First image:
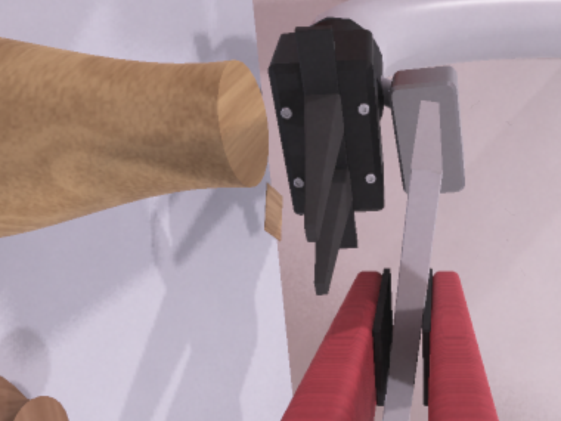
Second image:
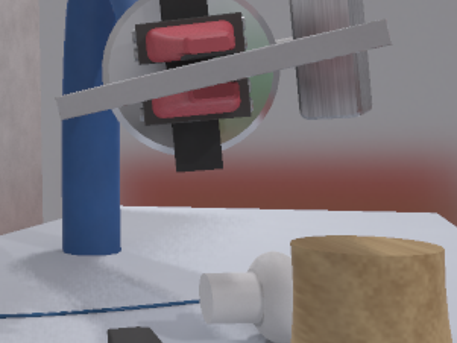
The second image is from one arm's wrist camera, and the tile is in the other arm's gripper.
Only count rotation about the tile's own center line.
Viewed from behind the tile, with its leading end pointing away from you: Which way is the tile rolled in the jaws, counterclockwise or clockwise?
clockwise

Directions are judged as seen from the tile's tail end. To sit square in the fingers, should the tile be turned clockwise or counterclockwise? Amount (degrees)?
counterclockwise, 8 degrees
